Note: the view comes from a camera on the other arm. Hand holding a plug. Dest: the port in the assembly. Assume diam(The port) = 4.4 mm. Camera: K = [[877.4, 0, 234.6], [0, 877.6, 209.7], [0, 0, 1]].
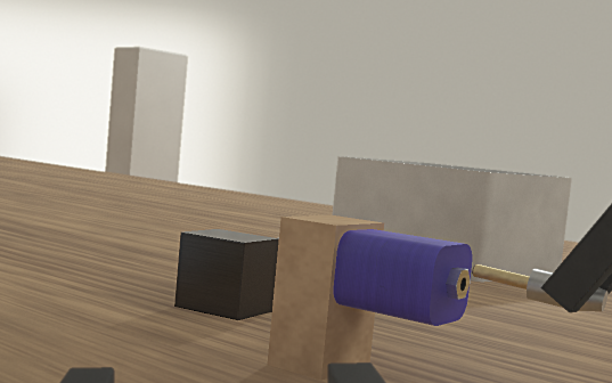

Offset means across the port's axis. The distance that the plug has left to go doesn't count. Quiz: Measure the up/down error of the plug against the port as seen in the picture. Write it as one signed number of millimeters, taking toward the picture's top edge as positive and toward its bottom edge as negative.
+5 mm

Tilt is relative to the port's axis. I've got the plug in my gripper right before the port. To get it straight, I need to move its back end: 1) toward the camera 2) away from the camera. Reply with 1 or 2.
1

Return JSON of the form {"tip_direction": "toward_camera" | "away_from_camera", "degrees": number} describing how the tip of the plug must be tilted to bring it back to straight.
{"tip_direction": "away_from_camera", "degrees": 5}

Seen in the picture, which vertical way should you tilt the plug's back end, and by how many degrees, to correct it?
Up, 3°

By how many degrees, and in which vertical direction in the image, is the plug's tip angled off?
3° up

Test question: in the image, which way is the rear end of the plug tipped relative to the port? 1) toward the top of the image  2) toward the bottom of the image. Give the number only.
2
